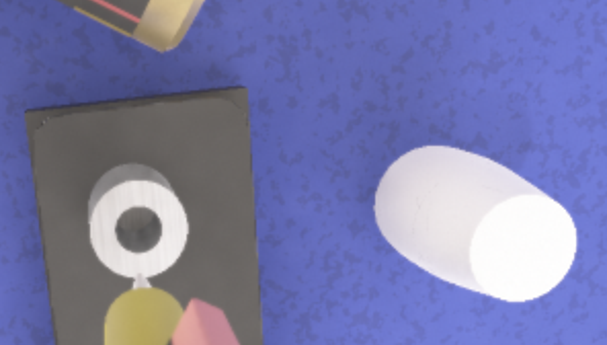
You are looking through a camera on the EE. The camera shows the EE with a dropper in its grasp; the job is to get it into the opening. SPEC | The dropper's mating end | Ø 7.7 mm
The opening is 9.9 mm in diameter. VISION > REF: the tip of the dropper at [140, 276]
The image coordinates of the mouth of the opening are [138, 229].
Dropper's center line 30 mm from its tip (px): [145, 330]
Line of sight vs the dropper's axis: 17 degrees

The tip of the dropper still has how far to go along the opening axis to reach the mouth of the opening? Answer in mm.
Hard to tell when looking along the axis: roughly 8 to 32 mm. A look from the side would help.
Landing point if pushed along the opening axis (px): [134, 249]

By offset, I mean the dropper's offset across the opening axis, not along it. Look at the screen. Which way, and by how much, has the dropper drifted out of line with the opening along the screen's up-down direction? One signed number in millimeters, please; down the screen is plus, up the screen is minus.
+4.0 mm

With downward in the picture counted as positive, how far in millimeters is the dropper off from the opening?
+4.0 mm

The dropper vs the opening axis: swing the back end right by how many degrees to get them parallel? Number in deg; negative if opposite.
1

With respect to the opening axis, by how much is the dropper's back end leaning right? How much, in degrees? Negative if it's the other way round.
-1

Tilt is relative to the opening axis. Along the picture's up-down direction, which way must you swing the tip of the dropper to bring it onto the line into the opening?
Downward

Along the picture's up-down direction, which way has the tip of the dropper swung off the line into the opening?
Upward
